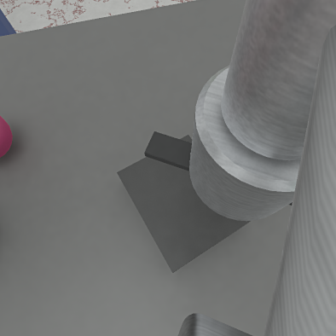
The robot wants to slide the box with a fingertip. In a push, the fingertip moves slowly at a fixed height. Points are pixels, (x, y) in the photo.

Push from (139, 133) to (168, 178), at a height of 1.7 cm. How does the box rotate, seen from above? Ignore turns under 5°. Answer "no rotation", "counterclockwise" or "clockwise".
no rotation
